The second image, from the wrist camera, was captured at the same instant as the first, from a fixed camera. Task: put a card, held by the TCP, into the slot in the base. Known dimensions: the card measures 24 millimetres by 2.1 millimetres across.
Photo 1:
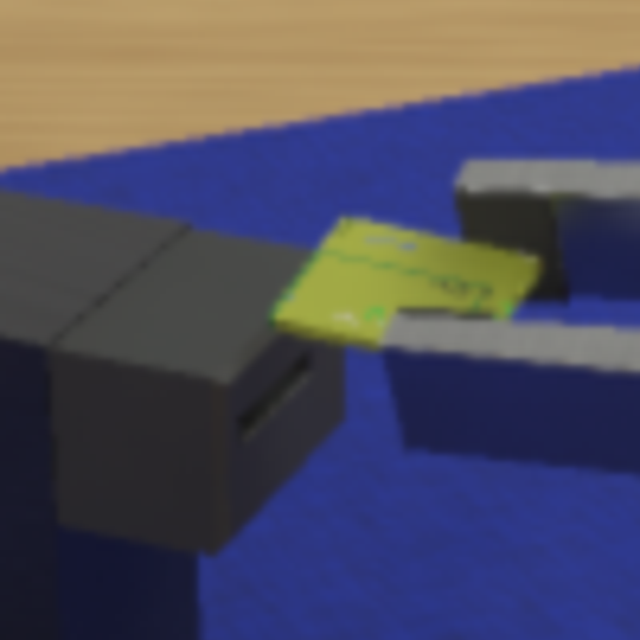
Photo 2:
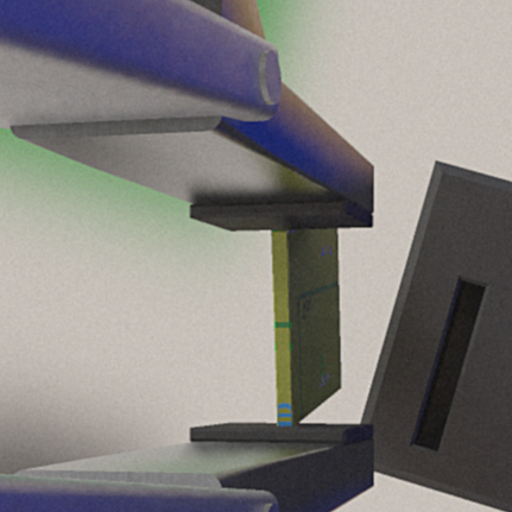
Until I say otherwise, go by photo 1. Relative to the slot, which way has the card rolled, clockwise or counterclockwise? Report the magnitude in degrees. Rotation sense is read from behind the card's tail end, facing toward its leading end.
16° counterclockwise
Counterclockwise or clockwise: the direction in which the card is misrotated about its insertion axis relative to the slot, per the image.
counterclockwise
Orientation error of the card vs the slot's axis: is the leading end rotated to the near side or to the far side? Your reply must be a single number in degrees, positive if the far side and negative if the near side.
5
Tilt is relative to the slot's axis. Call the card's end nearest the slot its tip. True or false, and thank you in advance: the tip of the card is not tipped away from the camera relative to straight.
False
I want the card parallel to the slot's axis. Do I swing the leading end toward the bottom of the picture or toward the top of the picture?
down
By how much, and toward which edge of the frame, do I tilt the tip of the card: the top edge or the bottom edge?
2° toward the bottom edge
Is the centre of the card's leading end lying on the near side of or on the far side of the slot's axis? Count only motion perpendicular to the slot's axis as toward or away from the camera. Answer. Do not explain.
near side
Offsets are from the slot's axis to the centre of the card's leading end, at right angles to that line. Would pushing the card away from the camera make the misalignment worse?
No
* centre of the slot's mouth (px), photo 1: (275, 395)
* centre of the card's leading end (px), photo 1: (306, 271)
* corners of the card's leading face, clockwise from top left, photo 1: (342, 216), (344, 227), (269, 327), (267, 316)
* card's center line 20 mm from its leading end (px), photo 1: (431, 298)
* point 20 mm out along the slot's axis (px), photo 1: (403, 419)
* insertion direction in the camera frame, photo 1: [-0.95, -0.19, 0.26]
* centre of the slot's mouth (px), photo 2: (449, 366)
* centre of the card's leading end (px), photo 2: (333, 307)
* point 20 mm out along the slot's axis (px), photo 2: (438, 373)
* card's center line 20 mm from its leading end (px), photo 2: (303, 320)
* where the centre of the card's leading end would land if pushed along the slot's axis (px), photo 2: (336, 307)
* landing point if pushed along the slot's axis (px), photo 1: (285, 267)
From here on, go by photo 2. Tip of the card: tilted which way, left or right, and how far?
2° to the right
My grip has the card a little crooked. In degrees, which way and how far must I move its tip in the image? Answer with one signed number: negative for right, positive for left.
2°
